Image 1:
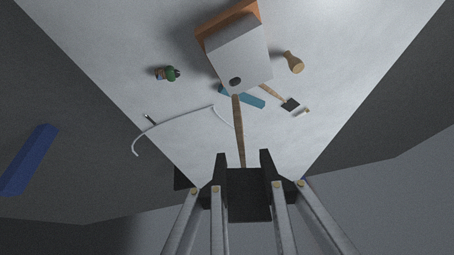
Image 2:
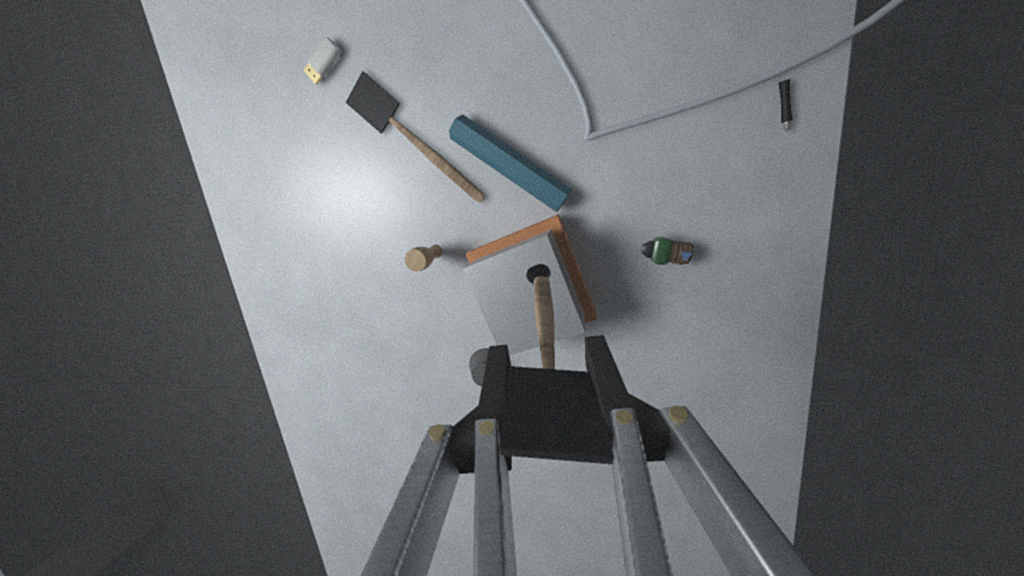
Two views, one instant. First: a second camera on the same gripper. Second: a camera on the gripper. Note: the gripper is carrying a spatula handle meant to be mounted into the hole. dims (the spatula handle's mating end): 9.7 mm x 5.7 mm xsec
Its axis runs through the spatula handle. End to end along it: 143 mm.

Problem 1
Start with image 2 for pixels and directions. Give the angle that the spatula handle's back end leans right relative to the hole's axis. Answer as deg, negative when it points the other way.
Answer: +8
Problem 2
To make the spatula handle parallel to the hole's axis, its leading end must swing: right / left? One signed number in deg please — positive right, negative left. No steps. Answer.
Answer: +8
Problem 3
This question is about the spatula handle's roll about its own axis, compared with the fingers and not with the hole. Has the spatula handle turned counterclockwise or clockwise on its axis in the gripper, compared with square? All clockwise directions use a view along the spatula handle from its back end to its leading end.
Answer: Clockwise
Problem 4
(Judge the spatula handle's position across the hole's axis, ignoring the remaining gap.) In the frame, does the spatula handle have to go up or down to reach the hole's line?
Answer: It has to go down in the frame.
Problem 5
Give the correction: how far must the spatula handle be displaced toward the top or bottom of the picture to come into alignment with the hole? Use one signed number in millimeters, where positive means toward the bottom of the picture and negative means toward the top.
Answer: +2.5 mm
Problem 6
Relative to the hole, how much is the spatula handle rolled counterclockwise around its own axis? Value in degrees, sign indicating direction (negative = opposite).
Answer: -26
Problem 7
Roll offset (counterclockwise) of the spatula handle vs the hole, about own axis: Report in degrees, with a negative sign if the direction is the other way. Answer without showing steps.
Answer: -26
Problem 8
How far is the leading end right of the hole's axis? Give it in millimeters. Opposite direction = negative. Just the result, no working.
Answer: +4.8
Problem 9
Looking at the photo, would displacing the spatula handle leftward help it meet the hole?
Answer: Yes
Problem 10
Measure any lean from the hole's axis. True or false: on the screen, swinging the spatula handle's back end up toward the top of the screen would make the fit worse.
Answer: False
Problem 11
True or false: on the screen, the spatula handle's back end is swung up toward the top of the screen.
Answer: False
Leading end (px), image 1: [234, 94]
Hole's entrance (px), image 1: [234, 81]
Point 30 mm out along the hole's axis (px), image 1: [239, 96]
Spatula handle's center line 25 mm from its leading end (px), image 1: [236, 107]
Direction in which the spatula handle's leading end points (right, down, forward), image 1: [-0.04, -0.75, 0.67]
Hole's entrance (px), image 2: [538, 274]
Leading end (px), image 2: [541, 279]
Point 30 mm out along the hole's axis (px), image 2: [532, 285]
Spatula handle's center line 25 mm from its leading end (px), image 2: [542, 293]
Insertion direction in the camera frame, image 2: [0.19, -0.27, 0.94]
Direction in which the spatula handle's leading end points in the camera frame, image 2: [0.06, -0.35, 0.93]
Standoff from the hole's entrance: 23.2 mm
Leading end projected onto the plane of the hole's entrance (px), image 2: [545, 271]
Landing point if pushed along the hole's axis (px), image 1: [231, 83]
